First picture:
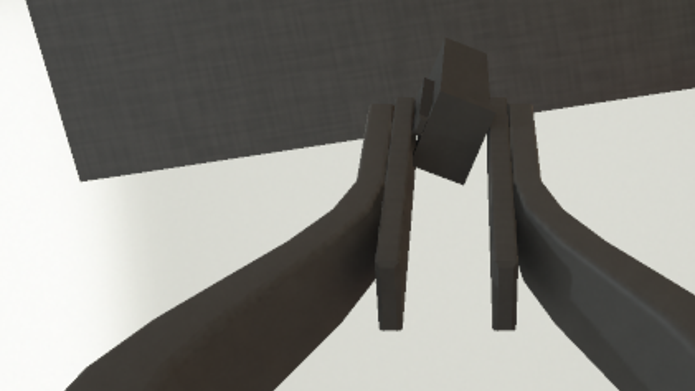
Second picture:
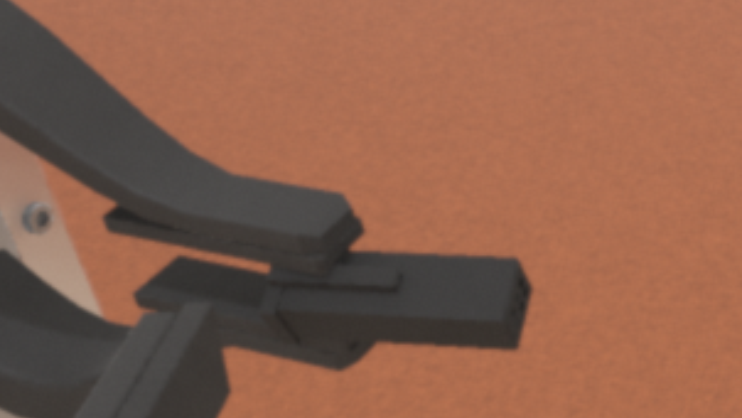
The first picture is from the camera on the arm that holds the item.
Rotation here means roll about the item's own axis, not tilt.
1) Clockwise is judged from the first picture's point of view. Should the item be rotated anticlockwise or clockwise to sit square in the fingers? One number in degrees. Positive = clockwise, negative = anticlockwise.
-22
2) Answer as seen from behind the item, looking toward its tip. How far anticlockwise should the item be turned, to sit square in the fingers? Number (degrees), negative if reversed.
22
